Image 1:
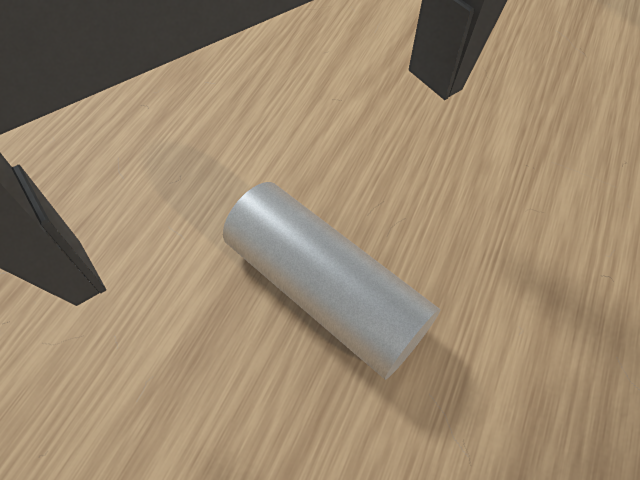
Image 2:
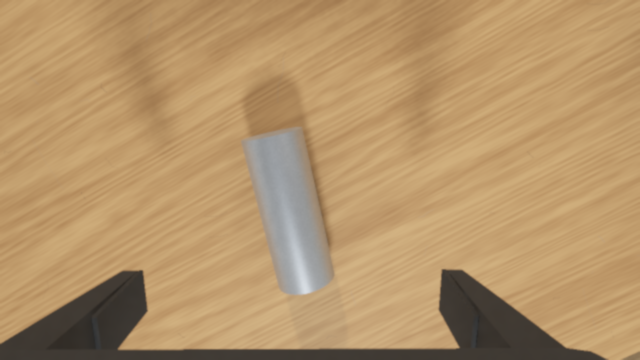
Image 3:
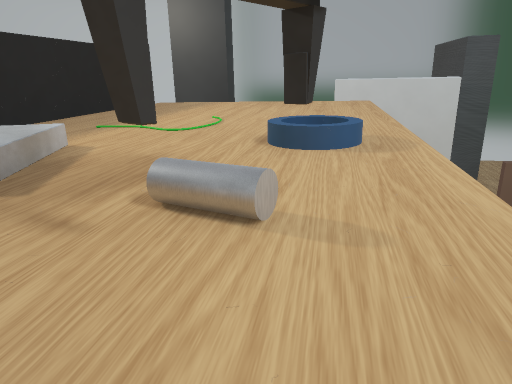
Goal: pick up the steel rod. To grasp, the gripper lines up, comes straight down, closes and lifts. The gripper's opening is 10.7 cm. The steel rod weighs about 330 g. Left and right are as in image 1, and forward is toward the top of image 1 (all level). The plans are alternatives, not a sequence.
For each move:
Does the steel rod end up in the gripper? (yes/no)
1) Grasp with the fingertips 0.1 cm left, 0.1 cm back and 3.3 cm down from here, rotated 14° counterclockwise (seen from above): no
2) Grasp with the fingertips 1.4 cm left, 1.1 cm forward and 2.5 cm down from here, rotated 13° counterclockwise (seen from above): no
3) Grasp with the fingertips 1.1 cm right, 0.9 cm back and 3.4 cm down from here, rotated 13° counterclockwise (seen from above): no
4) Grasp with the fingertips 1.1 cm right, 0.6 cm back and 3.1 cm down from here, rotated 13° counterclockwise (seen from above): no
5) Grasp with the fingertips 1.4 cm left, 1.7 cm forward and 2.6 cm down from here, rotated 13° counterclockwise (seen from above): no
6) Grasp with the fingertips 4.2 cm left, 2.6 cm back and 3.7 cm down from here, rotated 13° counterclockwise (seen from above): no
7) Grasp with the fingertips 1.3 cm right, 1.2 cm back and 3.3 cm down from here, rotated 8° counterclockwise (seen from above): no
